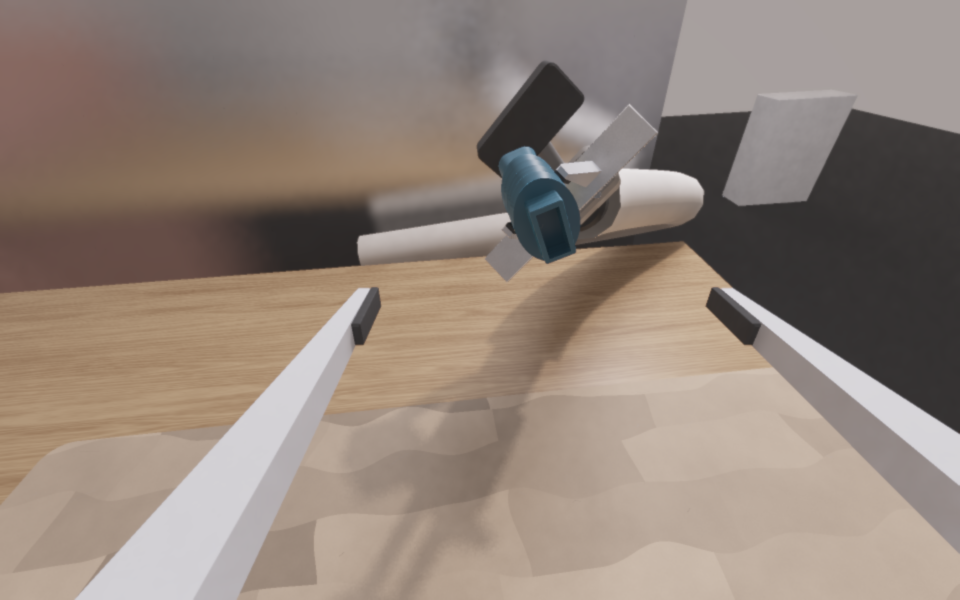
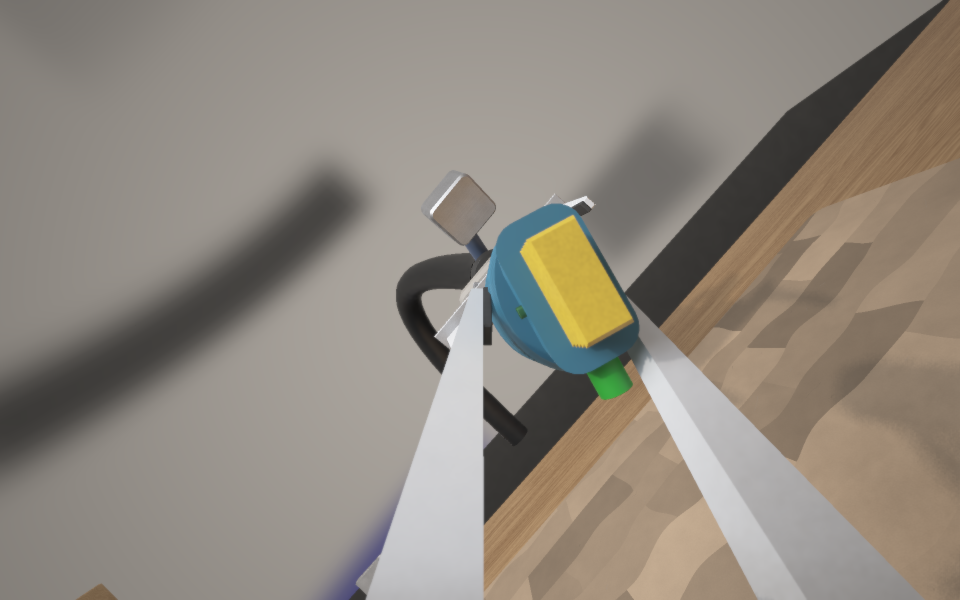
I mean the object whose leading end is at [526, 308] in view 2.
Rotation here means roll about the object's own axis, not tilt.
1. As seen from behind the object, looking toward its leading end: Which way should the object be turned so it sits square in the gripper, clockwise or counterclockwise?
Clockwise
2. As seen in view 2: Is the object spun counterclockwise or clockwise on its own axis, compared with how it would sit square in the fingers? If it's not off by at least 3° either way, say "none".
Counterclockwise
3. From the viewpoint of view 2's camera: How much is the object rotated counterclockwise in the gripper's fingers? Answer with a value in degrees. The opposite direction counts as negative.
28.6
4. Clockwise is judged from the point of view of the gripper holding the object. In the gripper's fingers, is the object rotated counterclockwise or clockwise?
Counterclockwise
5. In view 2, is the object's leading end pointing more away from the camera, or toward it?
Away
